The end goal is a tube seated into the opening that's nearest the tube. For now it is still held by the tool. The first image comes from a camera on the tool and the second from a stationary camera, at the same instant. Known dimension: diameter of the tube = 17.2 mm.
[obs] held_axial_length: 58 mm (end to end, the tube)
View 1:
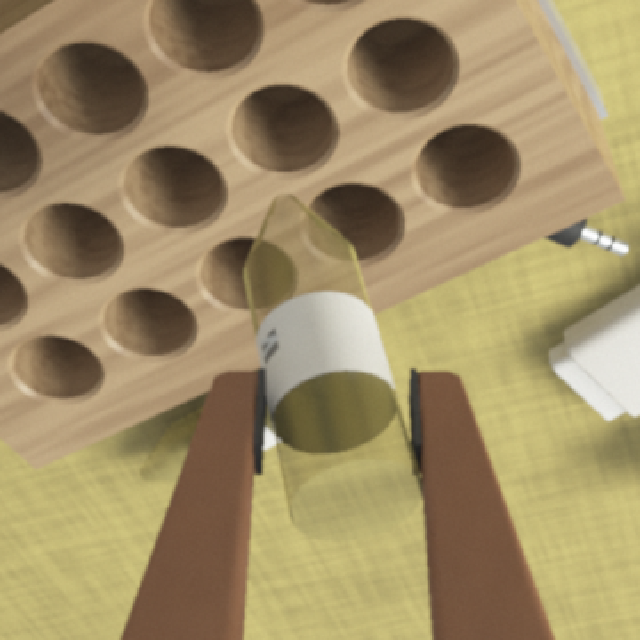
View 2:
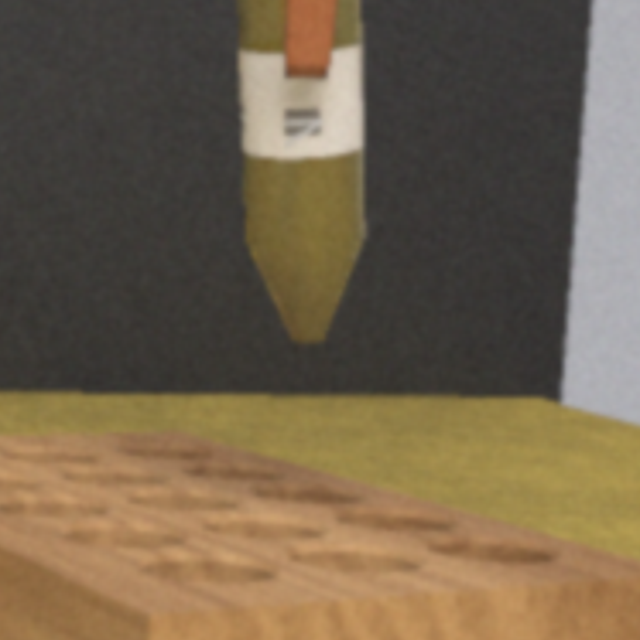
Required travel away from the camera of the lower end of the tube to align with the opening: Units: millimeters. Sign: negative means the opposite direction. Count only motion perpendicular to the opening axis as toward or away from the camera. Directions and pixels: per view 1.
5.2

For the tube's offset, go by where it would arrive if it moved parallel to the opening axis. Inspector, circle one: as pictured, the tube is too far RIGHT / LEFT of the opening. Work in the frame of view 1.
Right

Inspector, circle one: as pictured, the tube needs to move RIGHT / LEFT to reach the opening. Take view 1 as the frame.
Left

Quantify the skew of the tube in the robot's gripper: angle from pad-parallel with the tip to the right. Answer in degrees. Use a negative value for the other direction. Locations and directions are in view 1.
-11

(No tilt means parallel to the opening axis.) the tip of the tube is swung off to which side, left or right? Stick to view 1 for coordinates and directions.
left

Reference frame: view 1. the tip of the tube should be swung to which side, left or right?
right

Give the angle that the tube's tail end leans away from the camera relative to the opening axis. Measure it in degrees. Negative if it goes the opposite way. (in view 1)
4

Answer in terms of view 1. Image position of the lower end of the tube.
(284, 203)

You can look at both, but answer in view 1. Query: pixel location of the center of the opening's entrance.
(282, 132)

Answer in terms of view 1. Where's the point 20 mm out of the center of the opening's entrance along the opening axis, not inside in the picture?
(278, 196)

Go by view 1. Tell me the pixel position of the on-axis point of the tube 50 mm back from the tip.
(344, 449)

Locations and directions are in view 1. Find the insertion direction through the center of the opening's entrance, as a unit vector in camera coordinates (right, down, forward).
[0.00, -0.65, 0.76]

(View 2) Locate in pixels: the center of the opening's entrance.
(262, 526)

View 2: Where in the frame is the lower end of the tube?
(307, 338)

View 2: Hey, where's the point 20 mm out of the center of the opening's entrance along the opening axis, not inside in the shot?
(270, 398)

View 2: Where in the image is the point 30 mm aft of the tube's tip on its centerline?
(302, 141)

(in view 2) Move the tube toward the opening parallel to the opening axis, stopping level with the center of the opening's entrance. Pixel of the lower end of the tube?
(296, 530)

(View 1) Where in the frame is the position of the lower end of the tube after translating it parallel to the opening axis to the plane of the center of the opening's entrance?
(289, 107)

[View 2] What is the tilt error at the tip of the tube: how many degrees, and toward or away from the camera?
11° away from the camera
